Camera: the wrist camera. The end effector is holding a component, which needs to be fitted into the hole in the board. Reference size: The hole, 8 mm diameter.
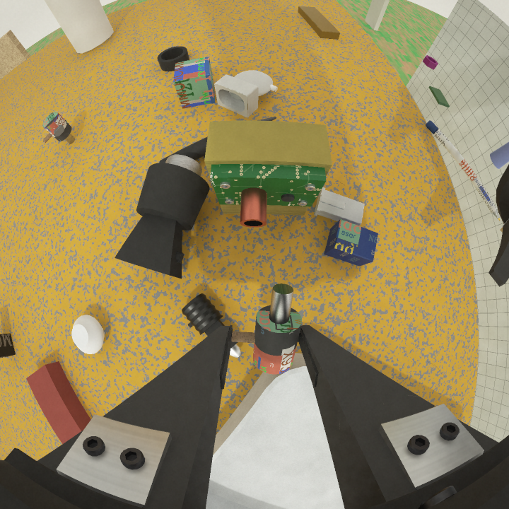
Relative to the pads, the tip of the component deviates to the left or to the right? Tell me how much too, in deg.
Right, 3°
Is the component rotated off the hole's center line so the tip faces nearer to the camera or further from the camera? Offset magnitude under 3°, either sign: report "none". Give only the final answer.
Nearer
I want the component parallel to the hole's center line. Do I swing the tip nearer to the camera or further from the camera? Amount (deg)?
Further, 34°
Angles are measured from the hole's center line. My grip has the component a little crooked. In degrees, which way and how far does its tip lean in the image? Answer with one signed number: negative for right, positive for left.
-4°
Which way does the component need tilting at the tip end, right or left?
Left
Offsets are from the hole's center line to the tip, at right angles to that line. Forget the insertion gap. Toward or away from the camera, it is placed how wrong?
Too much toward the camera
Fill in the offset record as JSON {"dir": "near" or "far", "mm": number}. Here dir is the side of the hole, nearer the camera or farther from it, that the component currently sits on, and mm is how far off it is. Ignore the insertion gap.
{"dir": "near", "mm": 11}
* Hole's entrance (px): x=253, y=223
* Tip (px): x=283, y=288
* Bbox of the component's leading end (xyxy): [272, 283, 293, 294]
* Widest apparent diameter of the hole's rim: 19 px
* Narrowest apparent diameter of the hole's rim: 6 px
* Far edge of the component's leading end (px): x=283, y=283
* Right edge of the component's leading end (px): x=293, y=289
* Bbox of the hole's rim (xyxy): [243, 220, 262, 226]
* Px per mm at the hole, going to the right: 2.3
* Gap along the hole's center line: 28 mm
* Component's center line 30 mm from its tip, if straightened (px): x=281, y=370
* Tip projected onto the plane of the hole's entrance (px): x=282, y=214
